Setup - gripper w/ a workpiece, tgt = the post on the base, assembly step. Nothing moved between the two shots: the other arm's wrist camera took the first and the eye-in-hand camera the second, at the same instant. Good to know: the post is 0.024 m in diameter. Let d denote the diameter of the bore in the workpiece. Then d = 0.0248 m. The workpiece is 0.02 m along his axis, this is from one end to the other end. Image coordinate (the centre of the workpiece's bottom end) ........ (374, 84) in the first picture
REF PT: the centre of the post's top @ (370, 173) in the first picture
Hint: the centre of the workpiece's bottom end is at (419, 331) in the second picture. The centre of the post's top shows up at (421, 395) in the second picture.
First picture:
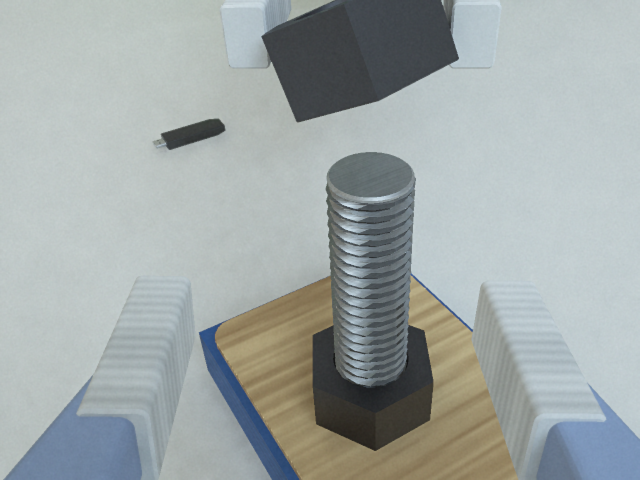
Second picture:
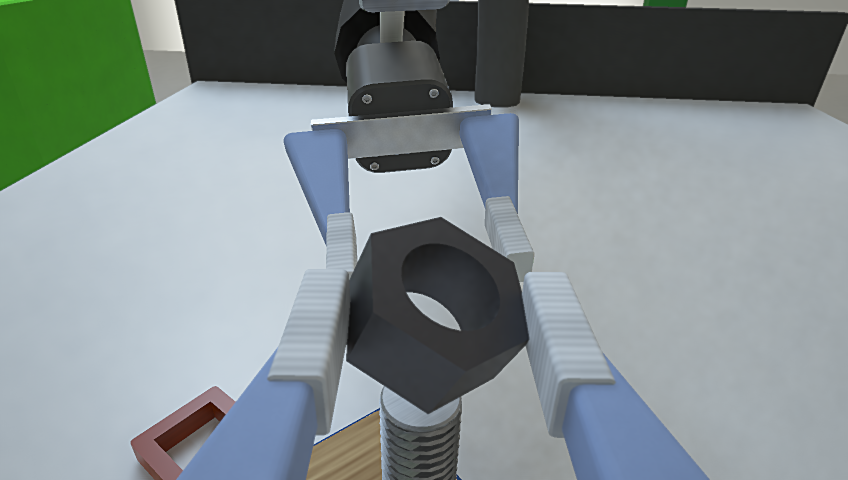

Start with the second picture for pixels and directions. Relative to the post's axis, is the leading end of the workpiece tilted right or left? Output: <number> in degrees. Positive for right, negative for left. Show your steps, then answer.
Leading end at (419, 331)
20 mm back along its center line: (451, 285)
If it were straight, that would be at (420, 266)
The difference has a component of 30.6 px right
At about 4.28 px/mm, that's 30.6 / 4.28 = 7.1 mm
Its tail end leans asin(7.1 / 20) = 21° that way, so its leading end points left
Answer: -21

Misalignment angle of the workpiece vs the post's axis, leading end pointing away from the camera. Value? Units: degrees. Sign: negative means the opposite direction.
14

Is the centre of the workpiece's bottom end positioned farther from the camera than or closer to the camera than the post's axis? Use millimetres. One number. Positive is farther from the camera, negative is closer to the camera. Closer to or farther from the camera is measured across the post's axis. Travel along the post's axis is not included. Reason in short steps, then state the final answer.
The second picture: leading end at (419, 331), post at (421, 395)
The first picture: leading end at (374, 84), post at (370, 173)
Let g be the gap along the axis, d the offset away from the second picture's camera, and s the offset to the right in the second picture
s ≈ -0.8 mm
In the second picture it looks 15.5 mm out along the axis: 0.67 g + 0.74 d = 15.5
In the first picture it looks 21.3 mm out along the axis: 0.84 g - 0.54 d + 0.04 s = 21.3
Solving: g = 24.6 mm, d = -1.3 mm
Answer: -1.3

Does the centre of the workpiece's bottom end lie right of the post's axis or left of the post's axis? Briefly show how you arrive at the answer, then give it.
Leading end at (419, 331), post at (421, 395)
Gap along the axis ≈ 24.5 mm
Pushed straight on, it lands at (418, 398)
Its miss has a component of 3.0 px left
Scale that way ≈ 3.55 px/mm
Offset = 3.0 / 3.55 = 0.8 mm
Answer: left
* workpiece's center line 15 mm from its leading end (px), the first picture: (352, 22)
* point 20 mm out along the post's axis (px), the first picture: (370, 103)
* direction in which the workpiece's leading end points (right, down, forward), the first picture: [0.37, 0.86, 0.35]
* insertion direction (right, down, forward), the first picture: [0.05, 0.78, 0.63]
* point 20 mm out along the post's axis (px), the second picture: (422, 341)
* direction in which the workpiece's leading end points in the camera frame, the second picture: [-0.37, 0.65, 0.66]
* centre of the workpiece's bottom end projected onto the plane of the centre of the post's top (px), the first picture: (373, 170)
